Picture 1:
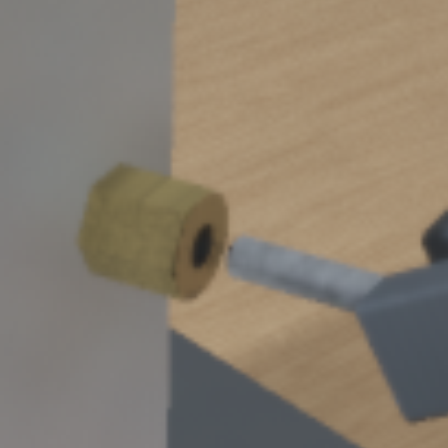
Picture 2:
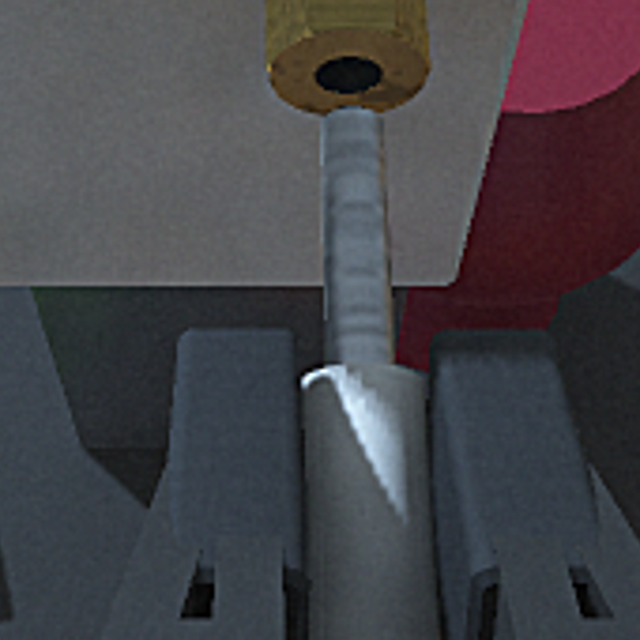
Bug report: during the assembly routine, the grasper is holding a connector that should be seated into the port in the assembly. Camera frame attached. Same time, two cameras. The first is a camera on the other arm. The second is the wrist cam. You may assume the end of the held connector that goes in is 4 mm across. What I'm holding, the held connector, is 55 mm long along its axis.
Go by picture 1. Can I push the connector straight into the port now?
Yes. It's lined up and straight, so slide it straight in.
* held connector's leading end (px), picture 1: [232, 254]
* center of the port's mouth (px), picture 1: [202, 246]
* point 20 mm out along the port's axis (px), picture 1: [401, 304]
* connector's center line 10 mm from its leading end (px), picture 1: [331, 283]
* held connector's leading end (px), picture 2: [351, 116]
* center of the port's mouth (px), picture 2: [348, 75]
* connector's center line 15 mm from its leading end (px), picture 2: [359, 337]
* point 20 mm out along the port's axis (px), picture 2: [359, 368]
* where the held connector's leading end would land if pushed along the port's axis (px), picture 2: [349, 75]
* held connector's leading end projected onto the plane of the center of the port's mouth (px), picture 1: [202, 245]

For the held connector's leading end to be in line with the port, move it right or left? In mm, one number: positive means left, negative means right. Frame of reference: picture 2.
0.1
